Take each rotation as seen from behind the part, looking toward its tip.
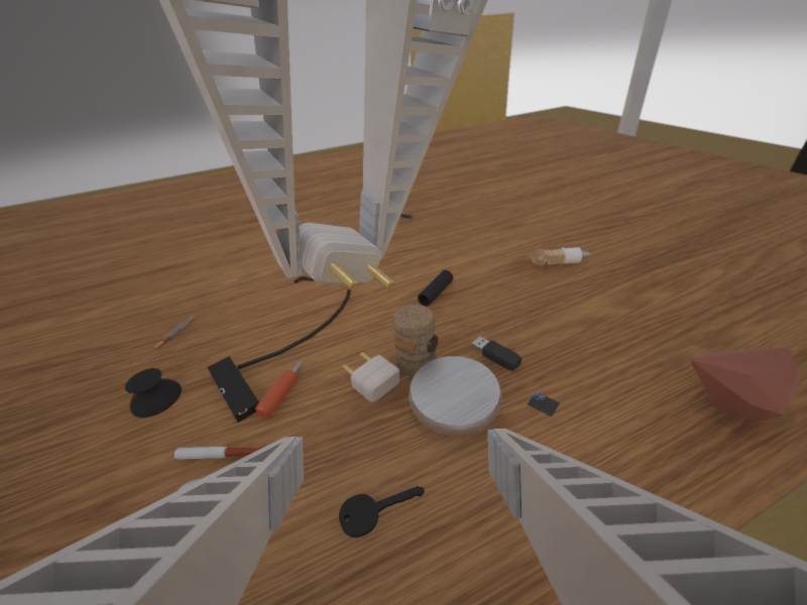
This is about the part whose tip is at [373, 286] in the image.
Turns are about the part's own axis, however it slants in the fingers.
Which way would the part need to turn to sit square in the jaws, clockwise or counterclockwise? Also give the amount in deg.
clockwise, 17.3°

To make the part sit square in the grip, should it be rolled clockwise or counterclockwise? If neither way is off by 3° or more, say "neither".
clockwise
